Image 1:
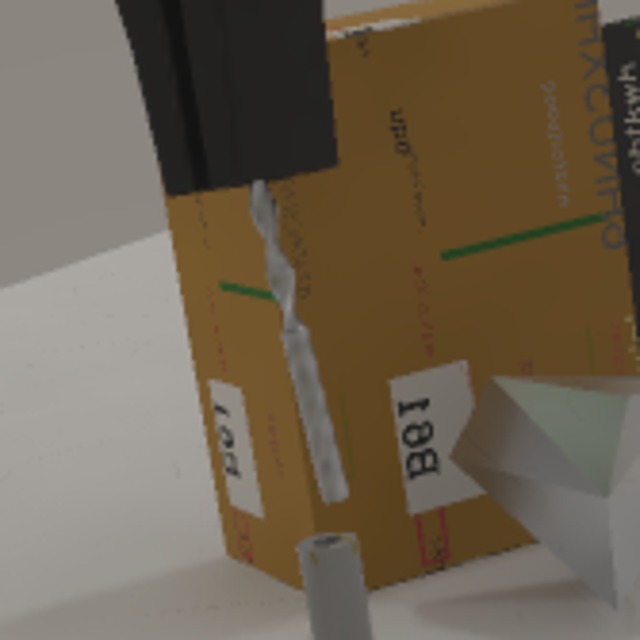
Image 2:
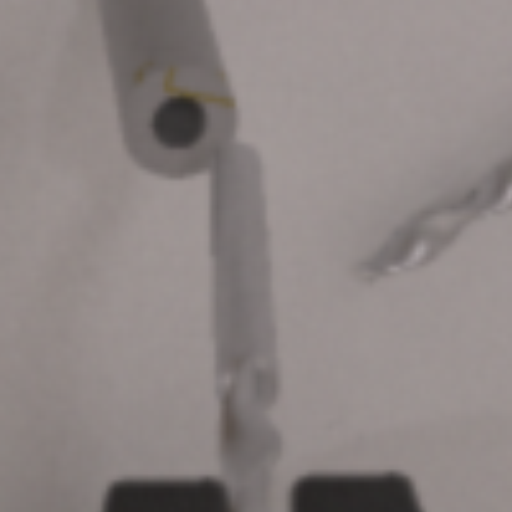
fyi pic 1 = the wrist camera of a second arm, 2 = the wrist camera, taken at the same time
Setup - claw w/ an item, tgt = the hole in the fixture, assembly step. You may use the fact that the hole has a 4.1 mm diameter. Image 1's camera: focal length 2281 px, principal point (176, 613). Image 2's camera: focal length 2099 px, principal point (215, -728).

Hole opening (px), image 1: (327, 541)
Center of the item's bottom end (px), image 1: (336, 499)
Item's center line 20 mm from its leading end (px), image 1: (301, 359)
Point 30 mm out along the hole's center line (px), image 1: (293, 332)
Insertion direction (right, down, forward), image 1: [0.17, 0.94, 0.29]
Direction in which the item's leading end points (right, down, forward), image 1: [0.25, 0.95, 0.20]
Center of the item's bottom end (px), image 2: (235, 164)
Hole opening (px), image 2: (179, 122)
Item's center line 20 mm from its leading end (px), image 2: (245, 342)
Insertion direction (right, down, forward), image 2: [-0.14, -0.11, 0.98]
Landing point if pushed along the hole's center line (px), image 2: (222, 118)
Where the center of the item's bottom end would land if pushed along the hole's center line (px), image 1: (343, 543)
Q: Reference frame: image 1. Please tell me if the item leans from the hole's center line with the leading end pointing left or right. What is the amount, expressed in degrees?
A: 5° right
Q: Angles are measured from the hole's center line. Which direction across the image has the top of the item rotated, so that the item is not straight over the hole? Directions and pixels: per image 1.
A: Left
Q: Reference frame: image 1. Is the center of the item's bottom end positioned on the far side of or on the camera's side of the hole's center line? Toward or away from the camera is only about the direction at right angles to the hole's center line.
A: Camera's side
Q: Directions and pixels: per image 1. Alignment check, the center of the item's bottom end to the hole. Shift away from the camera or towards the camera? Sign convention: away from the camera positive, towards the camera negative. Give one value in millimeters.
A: +2.2
